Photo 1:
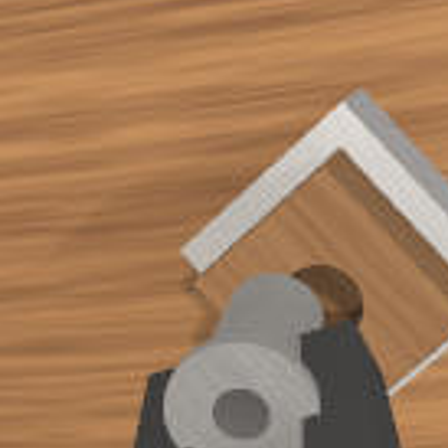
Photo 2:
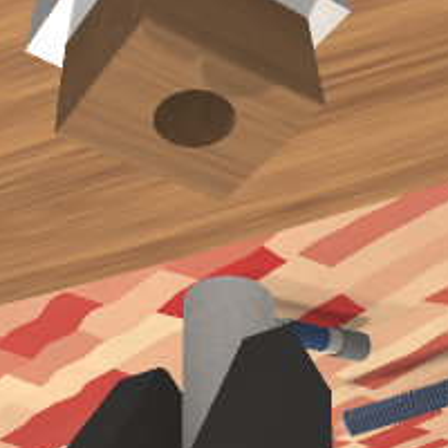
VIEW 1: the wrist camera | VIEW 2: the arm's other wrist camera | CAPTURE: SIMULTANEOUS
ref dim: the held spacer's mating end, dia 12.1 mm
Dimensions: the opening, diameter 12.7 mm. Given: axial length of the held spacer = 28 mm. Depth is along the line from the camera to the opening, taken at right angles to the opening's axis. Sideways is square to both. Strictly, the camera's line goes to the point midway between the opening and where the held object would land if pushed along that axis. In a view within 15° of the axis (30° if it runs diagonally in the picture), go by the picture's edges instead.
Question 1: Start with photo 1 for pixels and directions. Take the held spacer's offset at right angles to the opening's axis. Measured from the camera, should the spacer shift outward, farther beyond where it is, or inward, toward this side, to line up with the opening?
Outward

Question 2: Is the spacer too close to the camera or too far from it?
Too close

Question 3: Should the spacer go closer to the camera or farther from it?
Farther

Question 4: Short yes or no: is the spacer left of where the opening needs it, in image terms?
Yes

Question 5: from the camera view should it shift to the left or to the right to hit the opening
to the right

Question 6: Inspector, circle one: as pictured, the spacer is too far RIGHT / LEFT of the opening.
Left

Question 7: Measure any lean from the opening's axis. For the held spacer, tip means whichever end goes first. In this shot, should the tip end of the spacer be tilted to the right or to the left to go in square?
It should be tilted to the right.

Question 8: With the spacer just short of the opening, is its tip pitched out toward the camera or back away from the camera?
Out toward the camera

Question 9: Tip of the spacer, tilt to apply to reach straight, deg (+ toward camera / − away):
-3°
